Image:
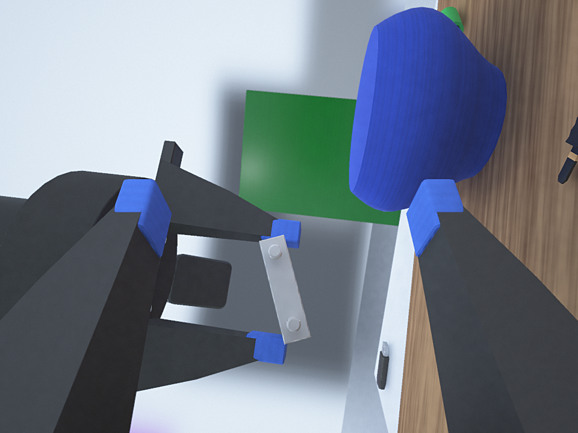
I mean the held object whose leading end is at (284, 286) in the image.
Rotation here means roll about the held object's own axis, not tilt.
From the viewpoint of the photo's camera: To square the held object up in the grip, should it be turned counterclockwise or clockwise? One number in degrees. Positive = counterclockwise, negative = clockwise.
-22
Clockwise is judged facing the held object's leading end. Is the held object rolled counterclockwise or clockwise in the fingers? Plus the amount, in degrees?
counterclockwise, 22 degrees
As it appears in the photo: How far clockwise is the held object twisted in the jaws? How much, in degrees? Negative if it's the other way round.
-22
